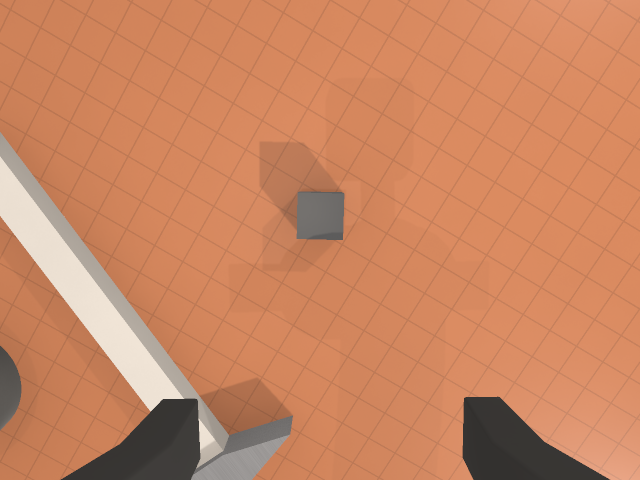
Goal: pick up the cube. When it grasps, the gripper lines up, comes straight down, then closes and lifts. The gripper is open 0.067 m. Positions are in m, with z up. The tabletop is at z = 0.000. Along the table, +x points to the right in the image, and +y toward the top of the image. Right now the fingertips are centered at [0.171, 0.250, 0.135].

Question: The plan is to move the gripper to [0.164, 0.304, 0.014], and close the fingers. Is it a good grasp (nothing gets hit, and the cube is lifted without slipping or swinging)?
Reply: Yes.

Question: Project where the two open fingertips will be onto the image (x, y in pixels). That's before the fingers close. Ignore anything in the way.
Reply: [244, 199] and [383, 197]
